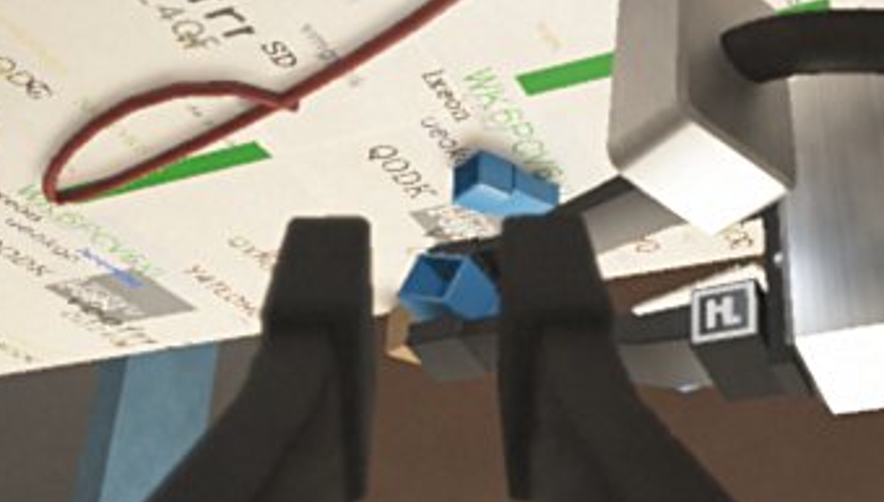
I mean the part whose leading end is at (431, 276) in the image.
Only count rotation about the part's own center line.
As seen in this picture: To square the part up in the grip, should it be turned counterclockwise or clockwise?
counterclockwise

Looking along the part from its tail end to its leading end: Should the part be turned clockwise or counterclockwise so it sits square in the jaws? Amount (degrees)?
20 degrees clockwise

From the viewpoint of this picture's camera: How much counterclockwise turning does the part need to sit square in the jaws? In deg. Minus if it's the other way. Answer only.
20

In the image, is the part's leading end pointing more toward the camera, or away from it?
toward

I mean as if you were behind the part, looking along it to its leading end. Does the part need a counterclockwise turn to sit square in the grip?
no
